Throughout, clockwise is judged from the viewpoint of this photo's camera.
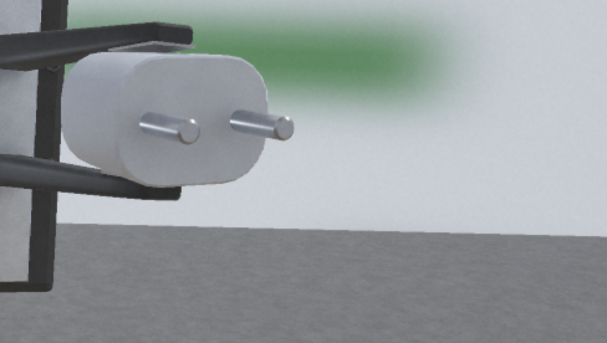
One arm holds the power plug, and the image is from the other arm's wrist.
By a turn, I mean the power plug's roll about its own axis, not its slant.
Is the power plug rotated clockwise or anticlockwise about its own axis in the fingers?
Anticlockwise
